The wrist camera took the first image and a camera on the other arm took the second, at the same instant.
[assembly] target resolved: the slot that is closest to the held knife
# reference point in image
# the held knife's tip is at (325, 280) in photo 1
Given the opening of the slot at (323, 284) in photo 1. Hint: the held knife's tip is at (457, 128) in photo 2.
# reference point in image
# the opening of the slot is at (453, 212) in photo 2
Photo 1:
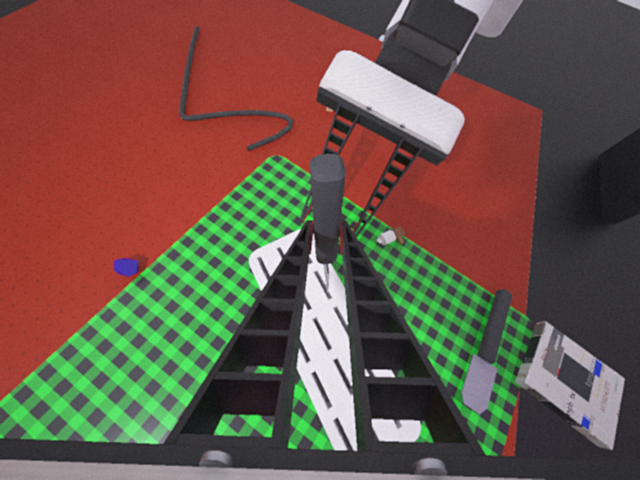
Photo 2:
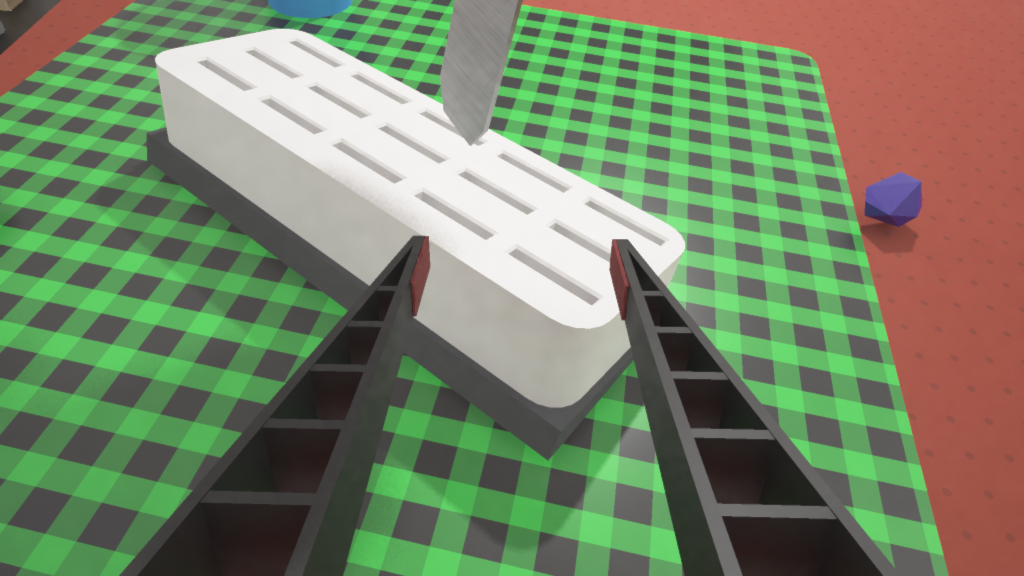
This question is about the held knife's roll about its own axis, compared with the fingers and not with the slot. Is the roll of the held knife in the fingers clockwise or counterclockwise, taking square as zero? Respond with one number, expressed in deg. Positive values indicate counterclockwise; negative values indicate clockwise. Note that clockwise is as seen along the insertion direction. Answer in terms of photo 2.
+8
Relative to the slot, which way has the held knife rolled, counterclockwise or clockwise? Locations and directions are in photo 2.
Clockwise
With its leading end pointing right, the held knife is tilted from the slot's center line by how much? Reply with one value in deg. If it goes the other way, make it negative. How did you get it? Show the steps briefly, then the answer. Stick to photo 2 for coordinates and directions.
Leading end at (457, 128)
30 mm back along its center line: (481, 23)
If it were straight, that would be at (473, 16)
The difference has a component of 9.2 px right
At about 4.17 px/mm, that's 9.2 / 4.17 = 2.2 mm
Its back end leans asin(2.2 / 30) = 4° that way, so its leading end points left
Final answer: -4
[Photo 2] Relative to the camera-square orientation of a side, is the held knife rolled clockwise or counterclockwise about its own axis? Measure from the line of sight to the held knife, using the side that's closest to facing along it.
Counterclockwise
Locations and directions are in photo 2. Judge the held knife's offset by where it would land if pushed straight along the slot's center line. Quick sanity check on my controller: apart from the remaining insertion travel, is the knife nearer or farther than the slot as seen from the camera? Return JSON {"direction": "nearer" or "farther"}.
{"direction": "farther"}
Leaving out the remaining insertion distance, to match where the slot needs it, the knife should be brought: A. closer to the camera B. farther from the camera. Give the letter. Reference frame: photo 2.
A
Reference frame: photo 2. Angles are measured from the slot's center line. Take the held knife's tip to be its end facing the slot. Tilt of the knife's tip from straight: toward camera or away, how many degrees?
Away, 6°
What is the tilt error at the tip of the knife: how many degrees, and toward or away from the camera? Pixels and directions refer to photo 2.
6° away from the camera
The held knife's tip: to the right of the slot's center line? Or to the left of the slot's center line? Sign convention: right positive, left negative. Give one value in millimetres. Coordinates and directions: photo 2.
-2.3
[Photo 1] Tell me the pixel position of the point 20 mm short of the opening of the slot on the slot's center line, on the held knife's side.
(323, 279)
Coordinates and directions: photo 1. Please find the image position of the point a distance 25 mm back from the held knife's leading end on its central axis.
(325, 268)
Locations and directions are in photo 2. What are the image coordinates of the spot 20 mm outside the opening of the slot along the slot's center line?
(462, 153)
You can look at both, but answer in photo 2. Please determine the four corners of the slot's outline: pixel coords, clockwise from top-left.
(413, 193), (422, 189), (494, 232), (485, 238)
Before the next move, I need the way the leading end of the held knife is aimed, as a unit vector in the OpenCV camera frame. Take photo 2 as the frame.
[-0.24, 0.67, 0.70]
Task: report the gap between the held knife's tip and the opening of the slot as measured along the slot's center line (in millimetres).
26.4
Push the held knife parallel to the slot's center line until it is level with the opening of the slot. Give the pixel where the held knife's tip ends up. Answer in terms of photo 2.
(445, 208)
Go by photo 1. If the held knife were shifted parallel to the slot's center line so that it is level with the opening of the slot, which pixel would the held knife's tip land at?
(324, 287)
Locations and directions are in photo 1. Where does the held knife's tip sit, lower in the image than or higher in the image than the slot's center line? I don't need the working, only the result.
Lower
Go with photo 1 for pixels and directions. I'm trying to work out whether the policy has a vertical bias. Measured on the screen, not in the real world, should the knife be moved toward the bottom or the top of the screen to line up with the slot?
Top
